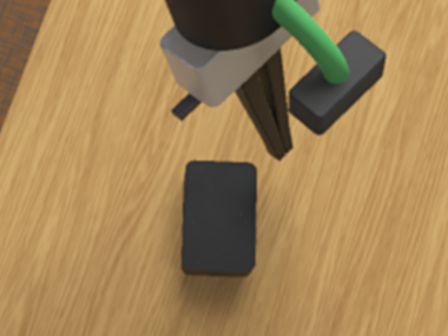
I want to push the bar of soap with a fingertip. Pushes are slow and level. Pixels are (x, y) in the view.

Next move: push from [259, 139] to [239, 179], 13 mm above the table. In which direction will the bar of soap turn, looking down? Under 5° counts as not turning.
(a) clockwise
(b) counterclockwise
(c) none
c

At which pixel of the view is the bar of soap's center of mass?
[218, 218]

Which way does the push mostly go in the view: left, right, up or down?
down
